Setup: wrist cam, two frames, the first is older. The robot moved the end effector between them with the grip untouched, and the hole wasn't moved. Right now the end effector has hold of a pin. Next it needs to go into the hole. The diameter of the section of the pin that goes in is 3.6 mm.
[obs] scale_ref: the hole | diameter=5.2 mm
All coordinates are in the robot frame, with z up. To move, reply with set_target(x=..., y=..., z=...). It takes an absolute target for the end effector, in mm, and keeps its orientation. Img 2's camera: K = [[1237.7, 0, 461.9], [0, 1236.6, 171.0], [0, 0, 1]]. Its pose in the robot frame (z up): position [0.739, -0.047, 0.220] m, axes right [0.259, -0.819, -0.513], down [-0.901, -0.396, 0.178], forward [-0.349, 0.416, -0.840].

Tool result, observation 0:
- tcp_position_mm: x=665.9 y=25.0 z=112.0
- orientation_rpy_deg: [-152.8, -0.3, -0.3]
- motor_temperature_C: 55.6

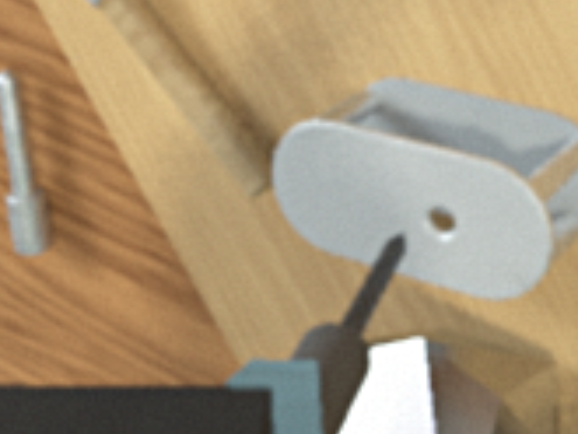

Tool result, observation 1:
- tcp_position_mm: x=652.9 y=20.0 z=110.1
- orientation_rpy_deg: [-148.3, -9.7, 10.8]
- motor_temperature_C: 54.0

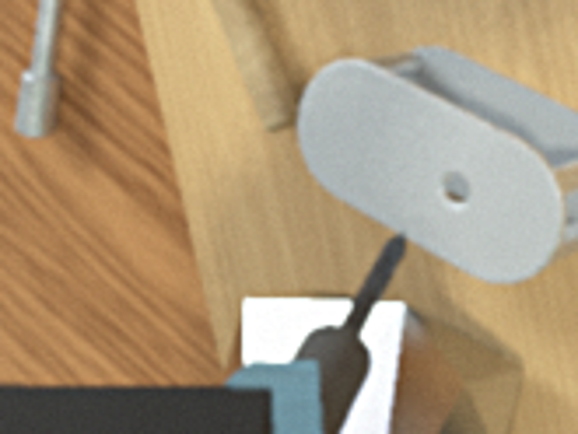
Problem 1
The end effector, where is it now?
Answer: x=652.9 y=20.0 z=110.1
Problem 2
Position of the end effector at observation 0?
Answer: x=665.9 y=25.0 z=112.0
